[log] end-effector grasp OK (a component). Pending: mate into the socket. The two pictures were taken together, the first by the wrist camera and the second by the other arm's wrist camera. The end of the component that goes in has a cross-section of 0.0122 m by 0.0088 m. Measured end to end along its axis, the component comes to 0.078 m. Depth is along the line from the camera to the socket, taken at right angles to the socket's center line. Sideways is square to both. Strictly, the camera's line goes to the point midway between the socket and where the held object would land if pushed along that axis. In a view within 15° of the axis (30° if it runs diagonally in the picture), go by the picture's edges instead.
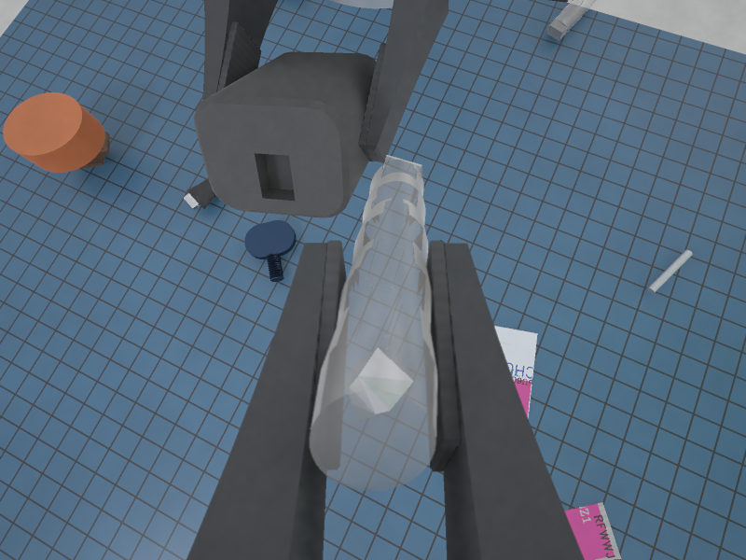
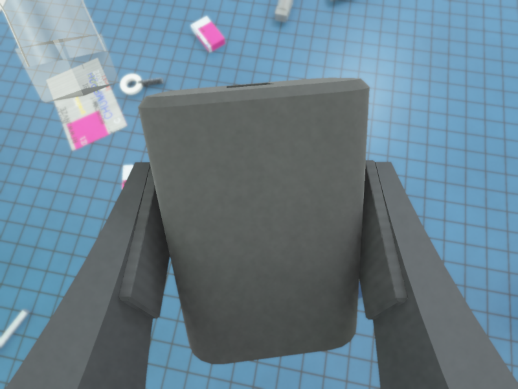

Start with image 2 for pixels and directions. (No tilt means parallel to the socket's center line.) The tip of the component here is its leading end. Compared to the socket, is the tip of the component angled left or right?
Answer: Right.

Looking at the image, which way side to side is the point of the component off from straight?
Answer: Right

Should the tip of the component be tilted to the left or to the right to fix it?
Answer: The tip should be tilted to the left.

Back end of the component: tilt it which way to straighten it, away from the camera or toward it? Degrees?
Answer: Away from the camera, 6°

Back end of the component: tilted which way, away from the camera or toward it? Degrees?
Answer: Toward the camera, 6°

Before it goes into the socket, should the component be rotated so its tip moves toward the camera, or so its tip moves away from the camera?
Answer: It should be rotated so its tip moves toward the camera.

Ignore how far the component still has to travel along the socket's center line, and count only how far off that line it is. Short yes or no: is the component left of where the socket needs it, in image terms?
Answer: Yes
